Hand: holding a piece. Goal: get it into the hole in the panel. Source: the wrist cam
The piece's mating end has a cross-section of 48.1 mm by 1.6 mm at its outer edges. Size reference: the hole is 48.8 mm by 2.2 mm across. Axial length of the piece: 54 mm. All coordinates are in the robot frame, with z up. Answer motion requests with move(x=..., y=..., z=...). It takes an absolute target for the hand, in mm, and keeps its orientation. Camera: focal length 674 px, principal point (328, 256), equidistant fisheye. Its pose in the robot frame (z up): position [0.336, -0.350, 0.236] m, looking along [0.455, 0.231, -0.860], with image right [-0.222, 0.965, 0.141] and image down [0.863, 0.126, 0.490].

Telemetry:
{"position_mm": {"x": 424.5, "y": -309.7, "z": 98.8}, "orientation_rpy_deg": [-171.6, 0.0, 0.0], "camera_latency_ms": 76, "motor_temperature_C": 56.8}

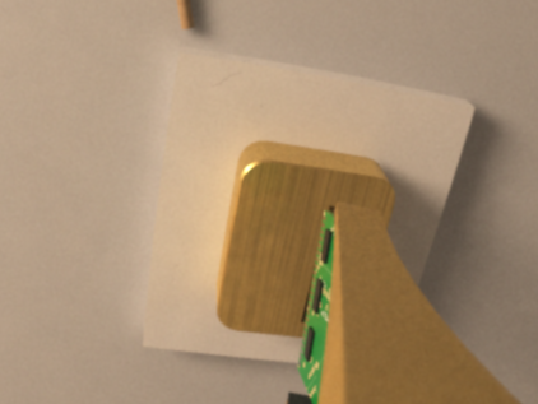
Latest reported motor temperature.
56.8 C

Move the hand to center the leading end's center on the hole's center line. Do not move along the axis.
move(x=439.2, y=-299.7, z=98.8)

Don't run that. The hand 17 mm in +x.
move(x=441.5, y=-309.7, z=98.8)
